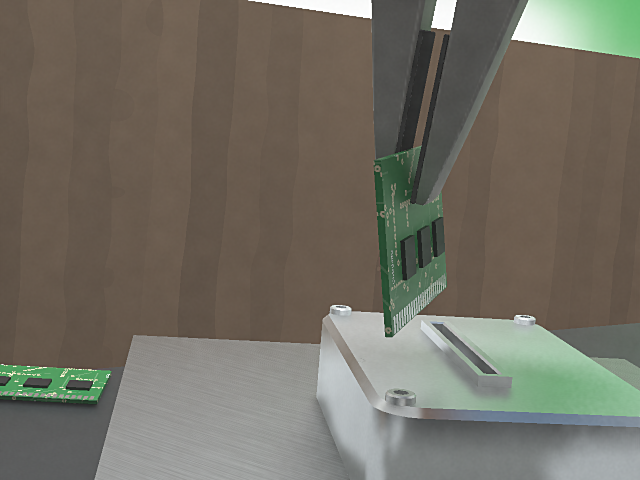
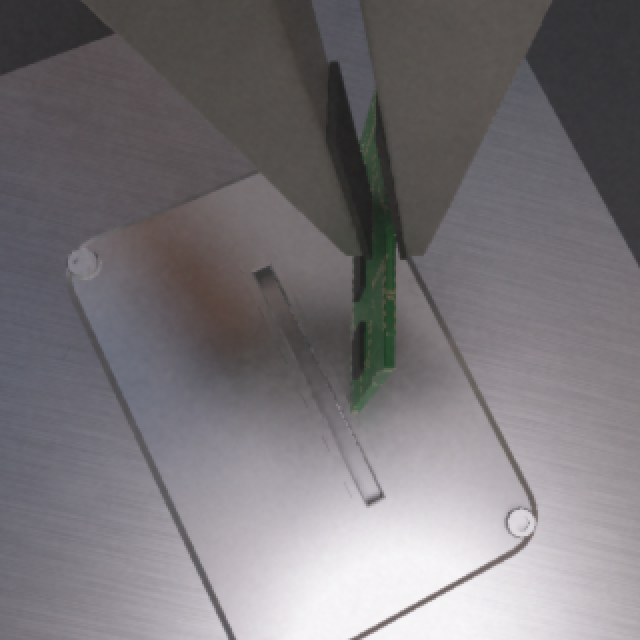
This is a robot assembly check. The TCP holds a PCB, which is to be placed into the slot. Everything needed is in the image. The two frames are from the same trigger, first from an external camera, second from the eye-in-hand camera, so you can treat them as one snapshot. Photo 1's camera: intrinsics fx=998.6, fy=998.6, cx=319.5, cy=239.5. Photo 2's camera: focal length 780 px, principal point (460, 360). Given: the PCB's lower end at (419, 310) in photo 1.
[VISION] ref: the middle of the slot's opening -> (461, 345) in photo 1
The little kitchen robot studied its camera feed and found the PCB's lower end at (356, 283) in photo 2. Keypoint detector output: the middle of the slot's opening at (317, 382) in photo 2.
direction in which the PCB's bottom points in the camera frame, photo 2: [-0.26, 0.24, 0.94]
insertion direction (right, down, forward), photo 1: [-0.08, 0.99, 0.13]
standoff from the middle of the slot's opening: 10.6 mm
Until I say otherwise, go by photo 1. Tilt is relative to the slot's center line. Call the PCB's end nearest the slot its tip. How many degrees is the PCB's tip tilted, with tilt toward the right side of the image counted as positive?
9°
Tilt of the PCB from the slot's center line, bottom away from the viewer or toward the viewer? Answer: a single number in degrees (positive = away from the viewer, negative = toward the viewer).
2
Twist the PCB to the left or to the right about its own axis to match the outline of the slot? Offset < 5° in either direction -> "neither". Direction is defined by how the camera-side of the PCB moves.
right
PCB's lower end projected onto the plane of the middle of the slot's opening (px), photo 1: (415, 355)
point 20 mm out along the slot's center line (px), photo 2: (311, 366)
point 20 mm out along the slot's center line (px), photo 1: (469, 264)
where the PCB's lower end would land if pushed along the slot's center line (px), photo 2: (356, 297)
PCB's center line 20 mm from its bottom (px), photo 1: (413, 224)
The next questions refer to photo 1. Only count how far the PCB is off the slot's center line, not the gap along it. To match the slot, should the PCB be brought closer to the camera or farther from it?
Farther
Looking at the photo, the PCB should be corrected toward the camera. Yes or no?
No
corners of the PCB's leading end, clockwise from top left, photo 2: (353, 164), (361, 165), (358, 410), (349, 410)
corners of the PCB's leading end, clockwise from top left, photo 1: (385, 337), (440, 288), (446, 288), (393, 337)
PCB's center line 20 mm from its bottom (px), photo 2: (372, 243)
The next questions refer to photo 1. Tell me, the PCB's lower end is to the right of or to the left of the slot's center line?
left
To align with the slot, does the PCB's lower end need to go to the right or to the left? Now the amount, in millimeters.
10.8 mm right
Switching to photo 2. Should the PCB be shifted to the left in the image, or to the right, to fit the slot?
It should be shifted to the left.
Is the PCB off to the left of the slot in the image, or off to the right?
It's off to the right.
